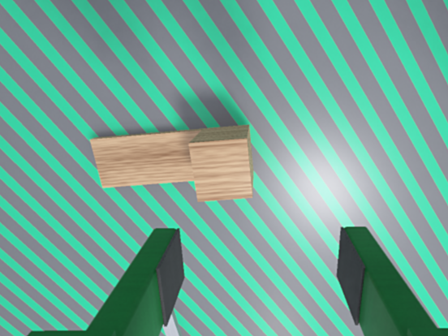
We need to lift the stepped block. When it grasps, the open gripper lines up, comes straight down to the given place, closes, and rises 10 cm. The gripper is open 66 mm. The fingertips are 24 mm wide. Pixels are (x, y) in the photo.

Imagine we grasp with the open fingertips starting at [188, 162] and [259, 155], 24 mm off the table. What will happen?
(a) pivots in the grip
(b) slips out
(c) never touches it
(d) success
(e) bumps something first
d
